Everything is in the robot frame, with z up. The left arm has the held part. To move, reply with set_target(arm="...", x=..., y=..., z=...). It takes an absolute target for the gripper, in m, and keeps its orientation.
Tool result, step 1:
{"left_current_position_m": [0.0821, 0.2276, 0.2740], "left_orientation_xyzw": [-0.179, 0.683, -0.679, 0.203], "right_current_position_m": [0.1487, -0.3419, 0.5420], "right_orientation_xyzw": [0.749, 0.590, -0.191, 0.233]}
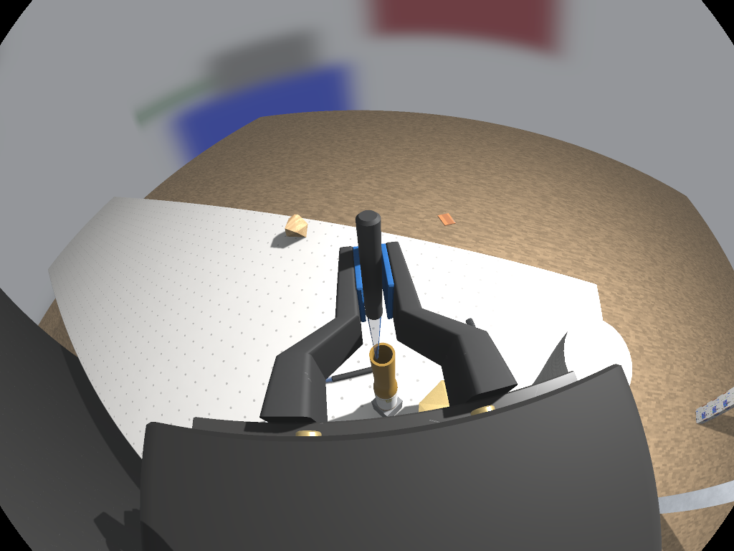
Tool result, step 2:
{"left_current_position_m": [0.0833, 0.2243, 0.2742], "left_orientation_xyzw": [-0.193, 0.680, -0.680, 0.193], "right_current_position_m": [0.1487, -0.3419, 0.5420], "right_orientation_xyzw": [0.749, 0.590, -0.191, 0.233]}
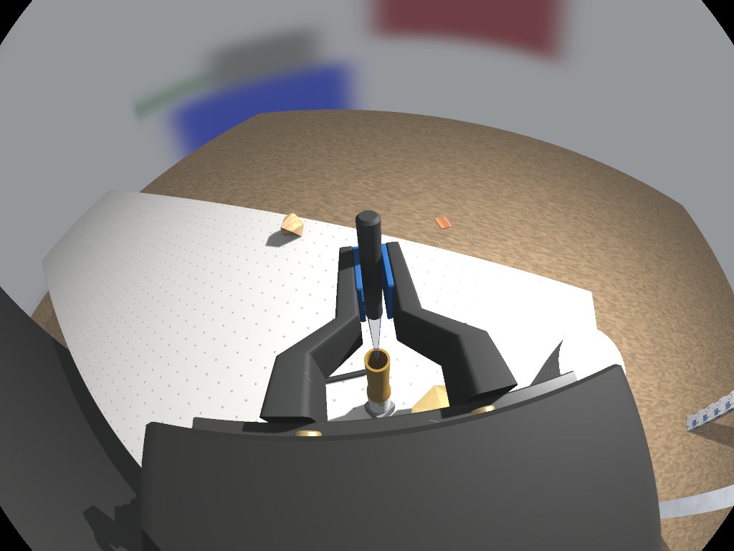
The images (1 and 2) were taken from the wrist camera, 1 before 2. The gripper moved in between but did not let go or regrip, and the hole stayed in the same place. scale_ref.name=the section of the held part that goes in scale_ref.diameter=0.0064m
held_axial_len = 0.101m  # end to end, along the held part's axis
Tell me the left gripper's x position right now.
0.0833 m
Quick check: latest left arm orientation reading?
[-0.193, 0.680, -0.680, 0.193]
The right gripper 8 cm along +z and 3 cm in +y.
set_target(arm="right", x=0.1487, y=-0.3119, z=0.6220)
